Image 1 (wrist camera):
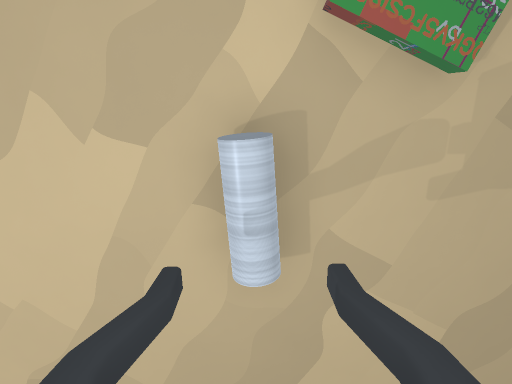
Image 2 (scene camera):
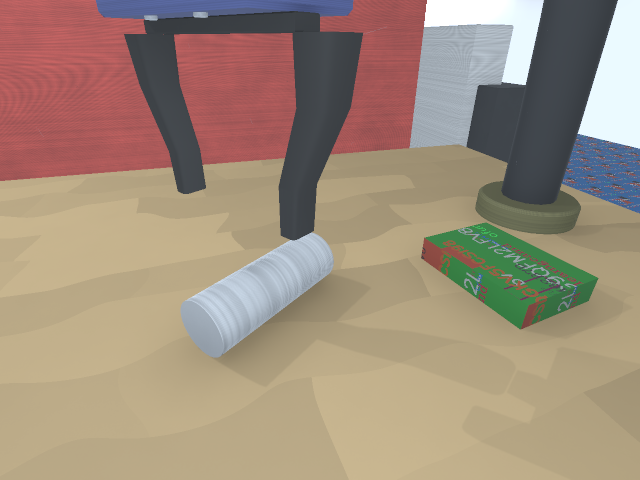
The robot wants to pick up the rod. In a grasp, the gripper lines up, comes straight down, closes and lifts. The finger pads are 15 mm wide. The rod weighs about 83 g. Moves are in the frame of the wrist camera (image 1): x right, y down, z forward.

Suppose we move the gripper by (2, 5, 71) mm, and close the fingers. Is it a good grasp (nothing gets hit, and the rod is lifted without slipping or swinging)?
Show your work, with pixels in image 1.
Open fingertips: (207, 259) and (308, 257)
Their height above the table: 10 mm
Way in: clear.
The fingers overlap it by 25 mm from their tips.
Width at the pads: 35 mm
Once gripped, the pads press on it about 5° from head-on.
Weight: about 83 g
Center of mass: (251, 209), 44 mm horizontally from the middle of where it's gripped
The pads can hold that.
Answer: Yes.

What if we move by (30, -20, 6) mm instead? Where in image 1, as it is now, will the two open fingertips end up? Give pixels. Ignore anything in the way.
(242, 237) and (382, 235)

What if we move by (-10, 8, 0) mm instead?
(162, 294) and (308, 291)

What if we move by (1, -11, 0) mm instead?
(184, 257) and (329, 255)

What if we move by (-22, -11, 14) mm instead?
(148, 252) and (282, 249)
